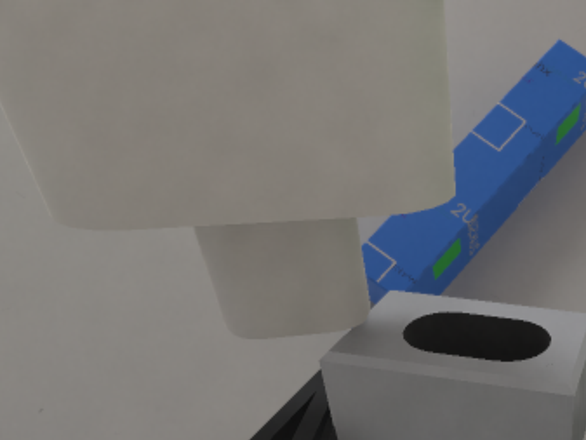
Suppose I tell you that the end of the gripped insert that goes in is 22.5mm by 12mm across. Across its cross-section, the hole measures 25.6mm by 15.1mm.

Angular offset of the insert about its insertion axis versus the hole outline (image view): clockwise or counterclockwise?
counterclockwise

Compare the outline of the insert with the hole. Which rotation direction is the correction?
Clockwise

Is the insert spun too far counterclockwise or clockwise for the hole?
Counterclockwise

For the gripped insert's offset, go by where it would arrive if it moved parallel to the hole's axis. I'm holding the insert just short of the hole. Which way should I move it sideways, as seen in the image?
Right.

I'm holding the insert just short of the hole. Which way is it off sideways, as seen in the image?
Left.
